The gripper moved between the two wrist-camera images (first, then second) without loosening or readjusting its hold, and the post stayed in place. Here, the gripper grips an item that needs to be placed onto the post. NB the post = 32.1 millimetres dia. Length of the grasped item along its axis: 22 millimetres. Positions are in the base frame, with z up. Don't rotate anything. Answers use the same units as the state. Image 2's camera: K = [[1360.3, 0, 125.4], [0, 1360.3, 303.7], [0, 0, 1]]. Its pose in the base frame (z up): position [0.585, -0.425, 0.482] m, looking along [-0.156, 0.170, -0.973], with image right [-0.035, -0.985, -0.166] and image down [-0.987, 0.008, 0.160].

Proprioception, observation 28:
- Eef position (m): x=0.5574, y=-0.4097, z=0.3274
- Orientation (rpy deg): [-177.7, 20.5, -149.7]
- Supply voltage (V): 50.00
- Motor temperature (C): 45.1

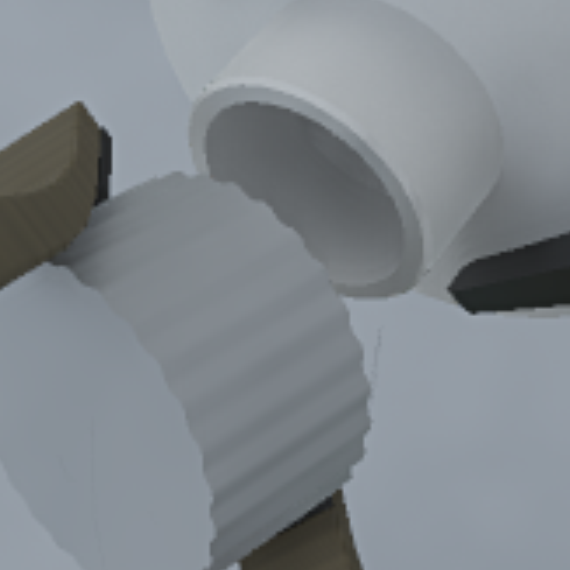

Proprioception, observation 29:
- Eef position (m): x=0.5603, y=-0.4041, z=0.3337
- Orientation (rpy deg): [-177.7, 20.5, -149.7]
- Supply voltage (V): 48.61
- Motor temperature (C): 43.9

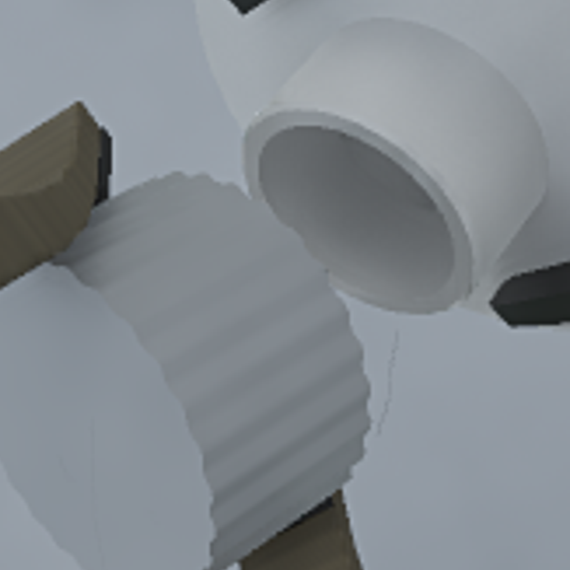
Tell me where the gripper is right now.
x=0.5603, y=-0.4041, z=0.3337
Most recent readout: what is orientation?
[-177.7, 20.5, -149.7]
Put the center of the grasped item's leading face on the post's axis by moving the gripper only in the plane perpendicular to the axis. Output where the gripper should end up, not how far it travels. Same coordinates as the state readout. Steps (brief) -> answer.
Now at x=0.5603, y=-0.4041, z=0.3337
Move by x=-0.0022, y=-0.0003, z=-0.0019
x: 0.5603 - 0.0022 = 0.5581
y: -0.4041 - 0.0003 = -0.4044
z: 0.3337 - 0.0019 = 0.3318
So: x=0.5581, y=-0.4044, z=0.3318
